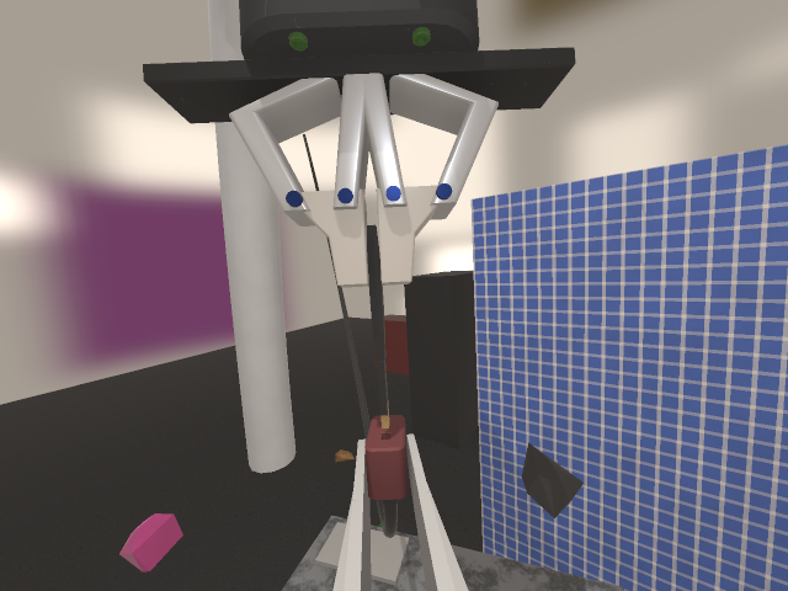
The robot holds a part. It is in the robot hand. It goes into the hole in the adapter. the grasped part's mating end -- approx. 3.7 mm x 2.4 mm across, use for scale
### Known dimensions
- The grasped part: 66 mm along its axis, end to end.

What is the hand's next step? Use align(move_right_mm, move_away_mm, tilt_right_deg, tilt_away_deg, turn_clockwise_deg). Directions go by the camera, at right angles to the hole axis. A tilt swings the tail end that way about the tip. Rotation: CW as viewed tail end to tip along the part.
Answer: align(0.0, 0.0, 1, 0, 0)

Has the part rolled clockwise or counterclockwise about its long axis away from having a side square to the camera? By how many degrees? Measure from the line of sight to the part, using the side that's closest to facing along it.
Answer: Can't tell exactly from this view: somewhere between 33 deg clockwise and 19 deg counterclockwise. A closer look or another angle would help.

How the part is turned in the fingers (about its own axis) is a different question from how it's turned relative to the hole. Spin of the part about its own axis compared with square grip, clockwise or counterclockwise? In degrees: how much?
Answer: Can't tell exactly from this view: probably between 15 deg clockwise and 37 deg counterclockwise. I'd look again from closer, or from another side.
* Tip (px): [385, 426]
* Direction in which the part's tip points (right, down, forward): [0.07, 1.00, 0.05]
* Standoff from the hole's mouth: 3.3 mm
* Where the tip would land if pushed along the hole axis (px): [386, 435]
